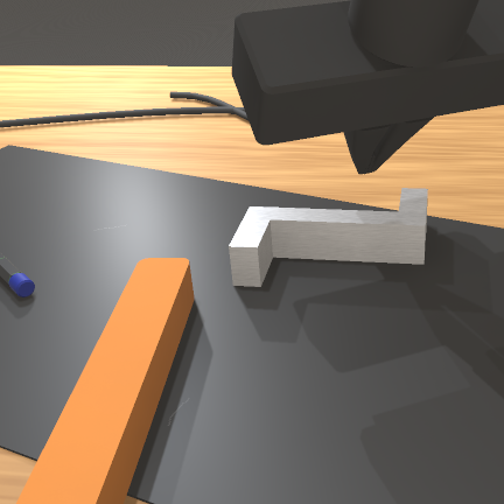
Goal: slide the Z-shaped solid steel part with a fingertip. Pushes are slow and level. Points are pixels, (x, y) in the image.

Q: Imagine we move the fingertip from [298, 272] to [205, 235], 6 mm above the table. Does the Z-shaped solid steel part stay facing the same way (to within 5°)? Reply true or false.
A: false
